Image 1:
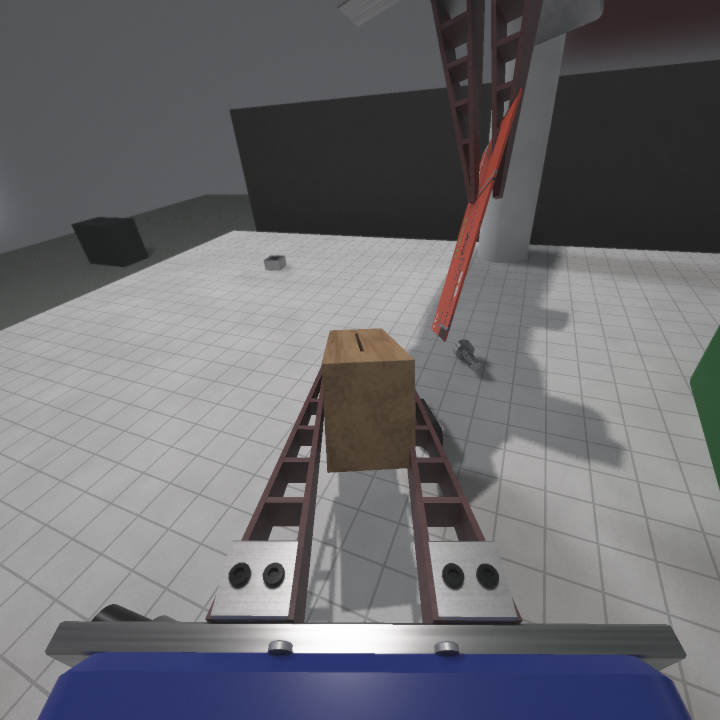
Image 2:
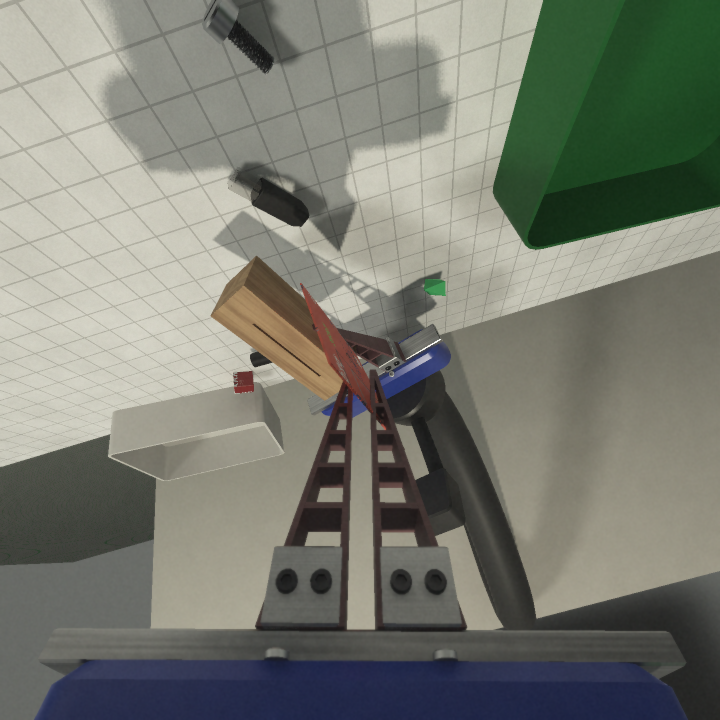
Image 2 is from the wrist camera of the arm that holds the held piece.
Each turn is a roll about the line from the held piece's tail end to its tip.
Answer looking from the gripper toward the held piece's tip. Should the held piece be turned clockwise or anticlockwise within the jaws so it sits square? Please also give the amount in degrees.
Clockwise, 32 degrees
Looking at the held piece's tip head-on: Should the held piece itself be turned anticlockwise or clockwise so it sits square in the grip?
Anticlockwise
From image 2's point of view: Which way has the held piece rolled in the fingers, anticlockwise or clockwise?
Anticlockwise
